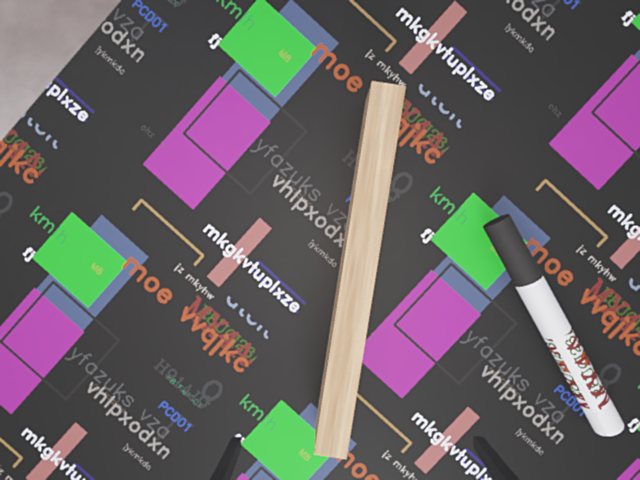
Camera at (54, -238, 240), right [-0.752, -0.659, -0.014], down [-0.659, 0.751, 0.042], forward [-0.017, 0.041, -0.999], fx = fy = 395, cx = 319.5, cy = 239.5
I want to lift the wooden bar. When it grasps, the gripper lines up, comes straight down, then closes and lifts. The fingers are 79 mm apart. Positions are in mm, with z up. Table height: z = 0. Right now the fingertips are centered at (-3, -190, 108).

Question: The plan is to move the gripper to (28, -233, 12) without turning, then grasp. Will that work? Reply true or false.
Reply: true
